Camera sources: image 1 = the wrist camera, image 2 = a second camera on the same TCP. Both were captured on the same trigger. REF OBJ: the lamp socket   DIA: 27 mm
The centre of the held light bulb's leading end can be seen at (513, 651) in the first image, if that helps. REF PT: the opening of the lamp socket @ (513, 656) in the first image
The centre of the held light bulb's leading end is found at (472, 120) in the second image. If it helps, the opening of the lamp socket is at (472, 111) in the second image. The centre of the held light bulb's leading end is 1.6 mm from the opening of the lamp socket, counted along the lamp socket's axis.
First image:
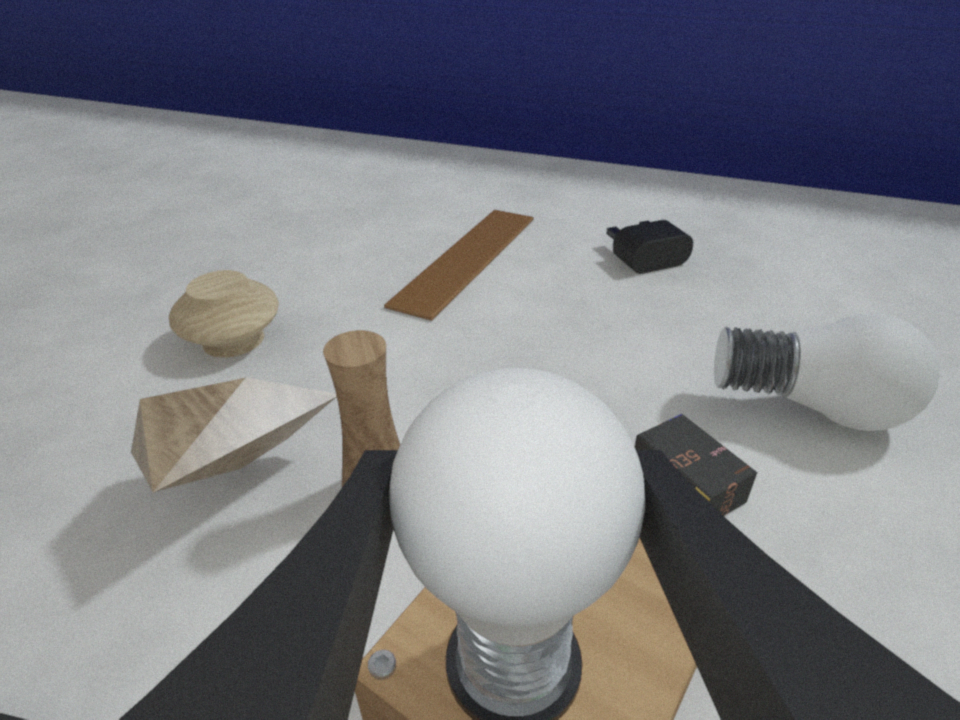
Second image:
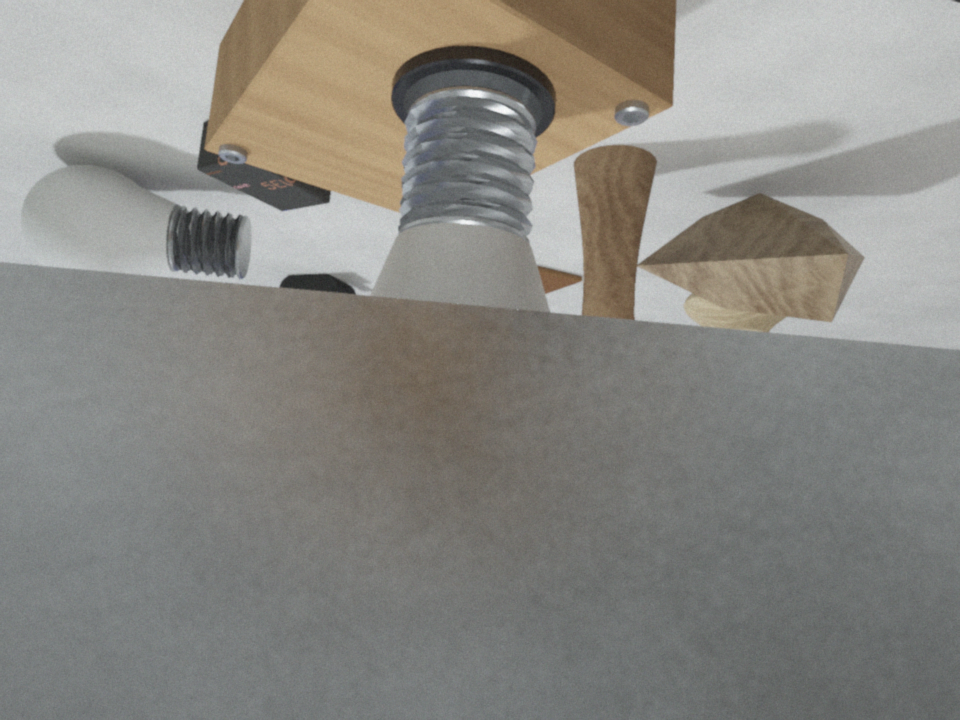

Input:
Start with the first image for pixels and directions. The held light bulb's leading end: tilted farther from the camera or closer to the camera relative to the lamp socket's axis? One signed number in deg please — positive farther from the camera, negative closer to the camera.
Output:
0

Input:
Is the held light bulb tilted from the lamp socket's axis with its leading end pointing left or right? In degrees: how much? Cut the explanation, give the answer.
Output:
right, 1°
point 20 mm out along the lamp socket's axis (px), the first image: (515, 607)
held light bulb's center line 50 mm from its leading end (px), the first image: (515, 509)
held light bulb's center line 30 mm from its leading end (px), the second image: (462, 268)
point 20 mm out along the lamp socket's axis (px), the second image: (465, 209)
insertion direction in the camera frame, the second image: [0.07, -0.99, 0.14]
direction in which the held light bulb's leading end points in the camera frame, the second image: [0.06, -0.99, 0.14]
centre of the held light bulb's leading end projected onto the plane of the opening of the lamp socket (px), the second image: (472, 112)
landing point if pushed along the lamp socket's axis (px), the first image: (513, 655)
